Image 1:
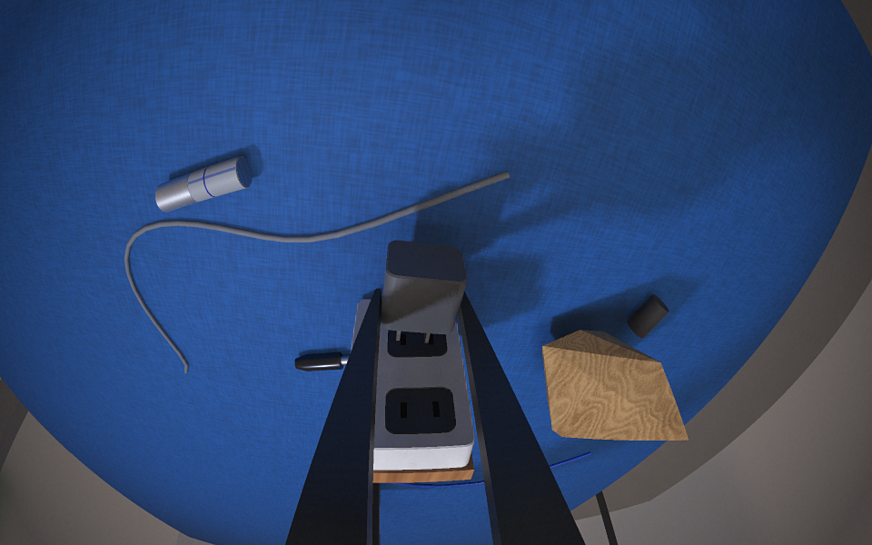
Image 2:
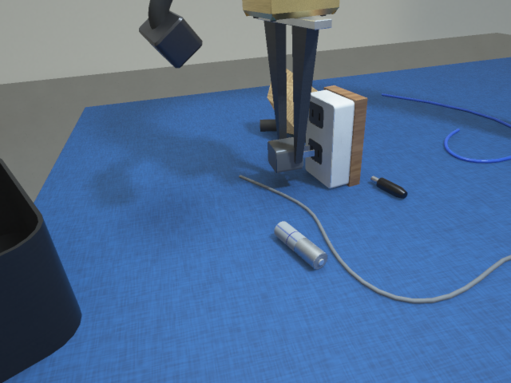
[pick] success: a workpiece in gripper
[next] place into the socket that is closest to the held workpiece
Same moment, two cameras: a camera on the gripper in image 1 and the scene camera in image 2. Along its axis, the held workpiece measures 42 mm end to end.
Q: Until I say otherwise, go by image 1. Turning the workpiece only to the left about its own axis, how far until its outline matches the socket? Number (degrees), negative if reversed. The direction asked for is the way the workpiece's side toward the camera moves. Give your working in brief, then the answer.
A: Across its tip, its midline runs from [396, 335] to [427, 338]
Matched to the socket, that would run from [396, 335] to [427, 338]
So it's rolled about 0°
Answer: 0
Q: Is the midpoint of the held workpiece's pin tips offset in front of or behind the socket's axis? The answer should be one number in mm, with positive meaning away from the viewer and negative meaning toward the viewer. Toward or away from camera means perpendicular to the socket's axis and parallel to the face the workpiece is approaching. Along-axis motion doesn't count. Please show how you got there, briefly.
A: Image 1: tip at [411, 337], socket at [417, 339]
Image 2: tip at [312, 150], socket at [315, 151]
Let g be the gap along the axis, d the offset away from image 1's camera, and s the offset to the right in image 1
s ≈ -2.3 mm
In image 1 it looks 0.9 mm out along the axis: 0.68 g + 0.73 d + 0.01 s = 0.9
In image 2 it looks -1.8 mm across the axis (down is positive): 0.88 d - 0.47 s = -1.8
Solving: g = 4.9 mm, d = -3.3 mm
Answer: -3.3
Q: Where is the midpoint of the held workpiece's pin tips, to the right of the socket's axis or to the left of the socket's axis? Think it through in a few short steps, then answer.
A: Tip at [411, 337], socket at [417, 339]
Gap along the axis ≈ 4.8 mm
Pushed straight in, it lands at [412, 344]
Its miss has a component of 5.0 px to the left
Scale that way ≈ 2.17 px/mm
Offset = 5.0 / 2.17 = 2.3 mm
Answer: left
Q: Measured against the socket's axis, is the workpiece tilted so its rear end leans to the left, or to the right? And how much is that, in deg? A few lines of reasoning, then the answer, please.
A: Tip at [411, 337]
30 mm back along its center line: [421, 284]
If it were straight, that would be at [410, 284]
The difference has a component of 11.1 px to the right
At about 2.55 px/mm, that's 11.1 / 2.55 = 4.4 mm
Its rear end leans asin(4.4 / 30) = 8° that way, so its tip points to the left
Answer: right, 8°
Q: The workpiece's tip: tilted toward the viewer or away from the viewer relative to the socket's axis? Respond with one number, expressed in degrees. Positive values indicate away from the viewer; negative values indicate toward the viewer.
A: 0
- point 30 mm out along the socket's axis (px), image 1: [416, 289]
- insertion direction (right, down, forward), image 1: [-0.03, 0.81, 0.59]
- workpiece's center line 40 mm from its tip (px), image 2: [273, 156]
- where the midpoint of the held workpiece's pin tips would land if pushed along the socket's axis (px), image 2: [316, 149]
